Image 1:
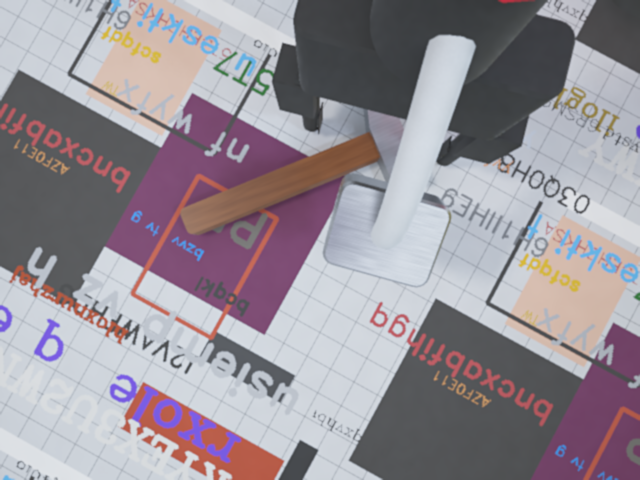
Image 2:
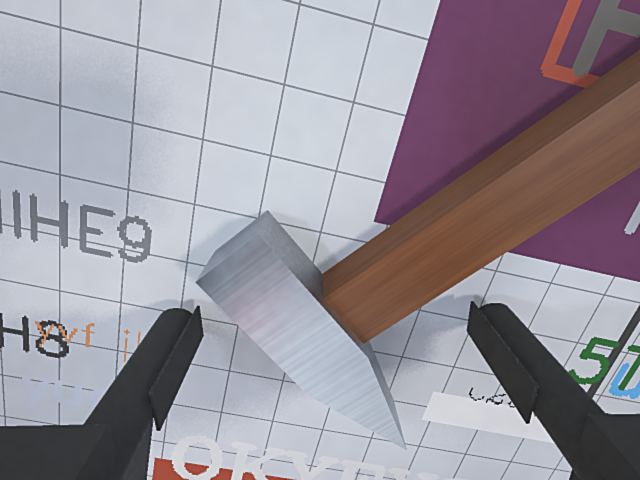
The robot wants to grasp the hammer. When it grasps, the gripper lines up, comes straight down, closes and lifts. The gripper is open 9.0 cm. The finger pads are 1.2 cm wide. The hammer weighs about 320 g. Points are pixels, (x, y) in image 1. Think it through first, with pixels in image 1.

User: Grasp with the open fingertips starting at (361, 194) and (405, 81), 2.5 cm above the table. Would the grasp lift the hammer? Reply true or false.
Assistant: Way in: clear.
Between the pads: nothing. They close 0.2 cm short of it.
Answer: false
